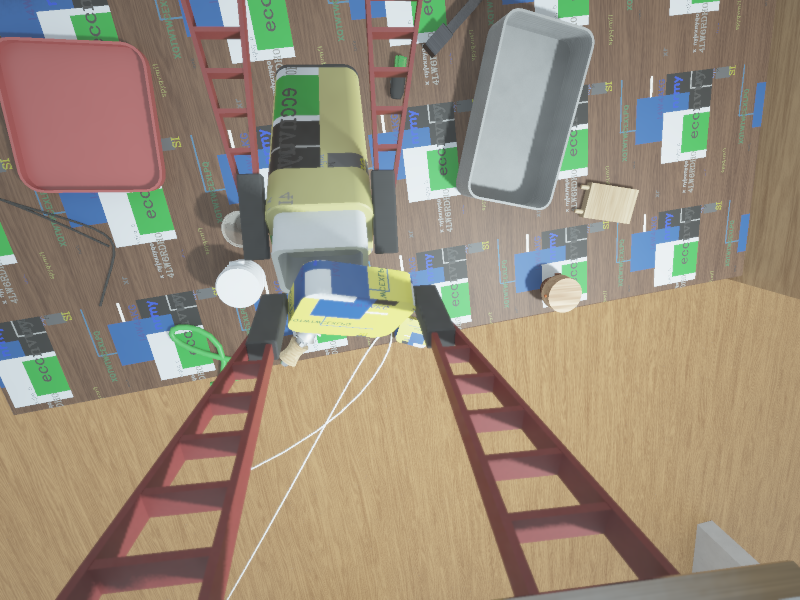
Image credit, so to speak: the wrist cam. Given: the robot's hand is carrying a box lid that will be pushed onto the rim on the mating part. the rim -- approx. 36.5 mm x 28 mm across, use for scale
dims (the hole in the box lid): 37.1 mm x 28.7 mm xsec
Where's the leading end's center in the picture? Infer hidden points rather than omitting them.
[349, 287]

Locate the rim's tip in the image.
[322, 271]

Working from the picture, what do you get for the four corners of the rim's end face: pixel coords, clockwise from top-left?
[269, 250], [368, 245], [368, 289], [281, 294]

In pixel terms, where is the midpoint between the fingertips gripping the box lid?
[350, 297]

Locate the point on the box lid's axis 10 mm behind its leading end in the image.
[350, 310]

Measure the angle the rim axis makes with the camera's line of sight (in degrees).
52°

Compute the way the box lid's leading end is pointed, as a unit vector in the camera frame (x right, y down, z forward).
[-0.10, -0.90, 0.43]

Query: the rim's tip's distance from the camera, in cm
18.0 cm

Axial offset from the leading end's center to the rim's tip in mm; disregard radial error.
10.6 mm

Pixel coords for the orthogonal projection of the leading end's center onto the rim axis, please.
[323, 292]

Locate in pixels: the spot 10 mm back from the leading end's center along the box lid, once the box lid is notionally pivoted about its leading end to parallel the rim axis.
[350, 308]

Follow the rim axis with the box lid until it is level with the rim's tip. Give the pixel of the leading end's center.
[348, 265]

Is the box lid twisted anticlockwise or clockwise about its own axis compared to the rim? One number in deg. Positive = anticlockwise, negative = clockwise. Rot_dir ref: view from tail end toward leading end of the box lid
-21

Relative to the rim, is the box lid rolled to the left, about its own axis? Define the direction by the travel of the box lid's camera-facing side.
no

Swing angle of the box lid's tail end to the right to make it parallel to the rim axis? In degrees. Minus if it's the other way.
0

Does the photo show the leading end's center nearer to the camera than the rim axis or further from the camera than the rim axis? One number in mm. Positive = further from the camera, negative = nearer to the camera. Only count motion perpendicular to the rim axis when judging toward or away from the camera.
-3.1

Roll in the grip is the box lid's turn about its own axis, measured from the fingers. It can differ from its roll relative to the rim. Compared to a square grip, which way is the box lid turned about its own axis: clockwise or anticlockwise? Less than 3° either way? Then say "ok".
clockwise

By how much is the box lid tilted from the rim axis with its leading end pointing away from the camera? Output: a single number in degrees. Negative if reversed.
-8
